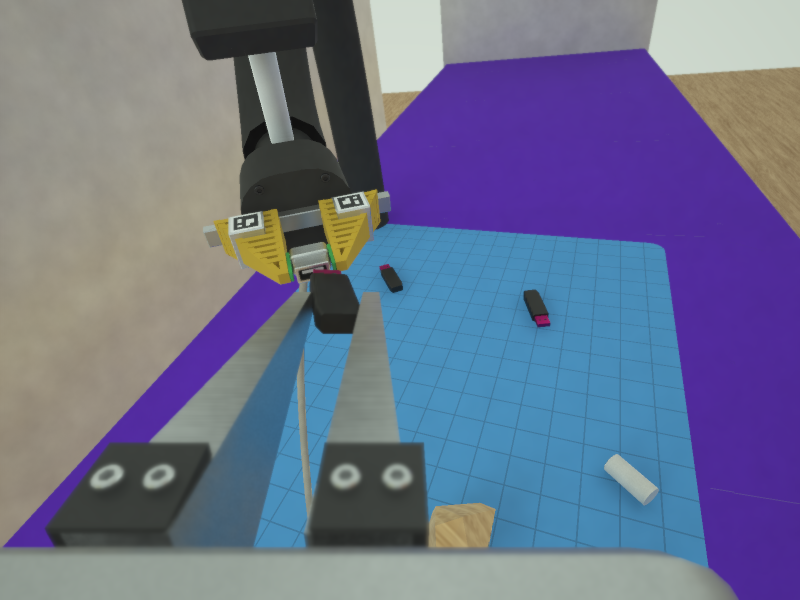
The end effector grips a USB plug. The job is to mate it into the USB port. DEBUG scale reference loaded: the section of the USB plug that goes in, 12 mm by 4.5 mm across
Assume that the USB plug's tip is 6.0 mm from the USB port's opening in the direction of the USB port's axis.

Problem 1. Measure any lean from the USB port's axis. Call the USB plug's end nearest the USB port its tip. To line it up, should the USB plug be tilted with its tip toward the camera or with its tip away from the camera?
Tilt it 2.7° with its tip toward the camera.
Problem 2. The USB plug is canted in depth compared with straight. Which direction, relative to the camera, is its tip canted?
Away from the camera
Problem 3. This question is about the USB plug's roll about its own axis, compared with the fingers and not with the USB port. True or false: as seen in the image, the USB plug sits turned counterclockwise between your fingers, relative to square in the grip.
False
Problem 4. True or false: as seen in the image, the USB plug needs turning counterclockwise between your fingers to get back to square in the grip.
True
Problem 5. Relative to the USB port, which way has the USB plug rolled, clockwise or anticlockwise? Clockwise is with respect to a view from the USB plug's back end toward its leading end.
clockwise
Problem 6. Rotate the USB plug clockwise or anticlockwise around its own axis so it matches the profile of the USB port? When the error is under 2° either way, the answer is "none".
anticlockwise
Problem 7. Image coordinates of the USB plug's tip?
[326, 274]
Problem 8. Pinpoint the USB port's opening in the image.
[313, 272]
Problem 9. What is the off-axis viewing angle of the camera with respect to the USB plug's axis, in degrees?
18.5
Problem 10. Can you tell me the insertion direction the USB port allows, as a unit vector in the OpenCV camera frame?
[-0.25, -0.40, 0.88]
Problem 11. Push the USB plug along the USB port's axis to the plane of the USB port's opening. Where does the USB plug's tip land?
[325, 269]
